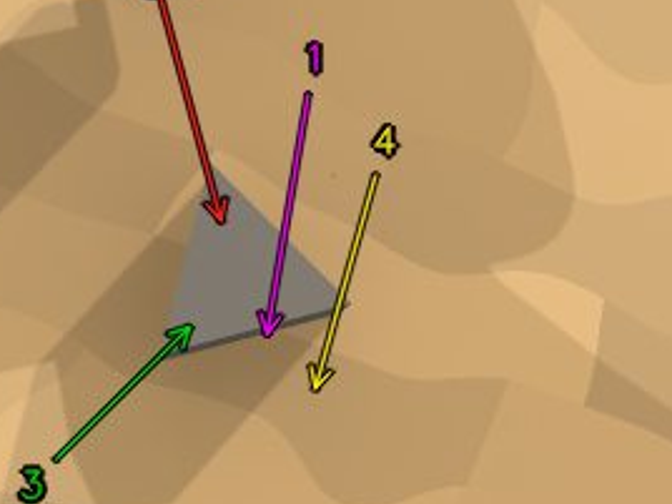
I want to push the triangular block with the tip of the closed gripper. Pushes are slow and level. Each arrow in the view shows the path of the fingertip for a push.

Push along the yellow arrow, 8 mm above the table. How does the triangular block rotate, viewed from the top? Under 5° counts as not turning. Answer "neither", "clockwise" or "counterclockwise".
clockwise
